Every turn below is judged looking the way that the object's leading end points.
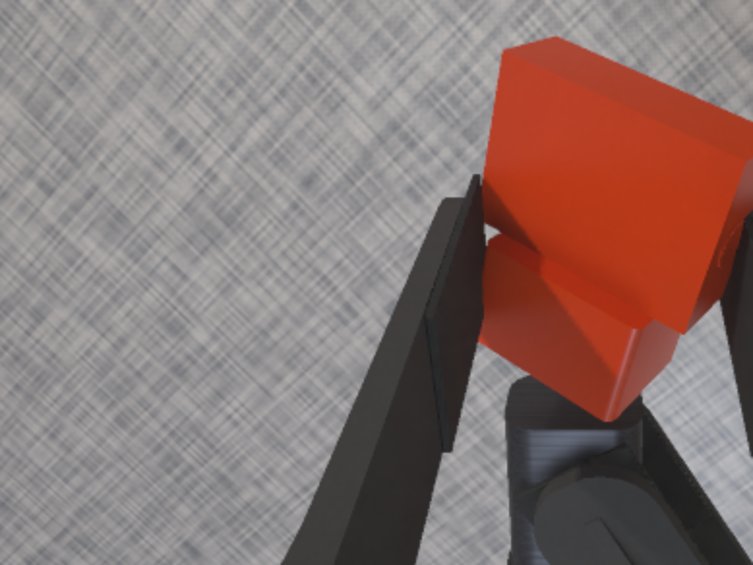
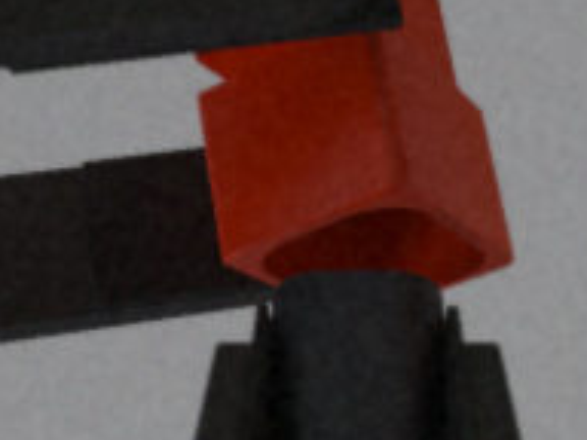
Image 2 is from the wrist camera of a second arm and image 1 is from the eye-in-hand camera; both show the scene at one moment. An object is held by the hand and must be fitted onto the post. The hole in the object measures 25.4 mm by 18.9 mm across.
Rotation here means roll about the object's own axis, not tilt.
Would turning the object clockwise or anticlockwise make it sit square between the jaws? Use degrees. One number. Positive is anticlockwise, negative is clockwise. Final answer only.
31.8
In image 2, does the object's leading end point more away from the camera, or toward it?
Toward
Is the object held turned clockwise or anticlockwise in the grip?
Clockwise
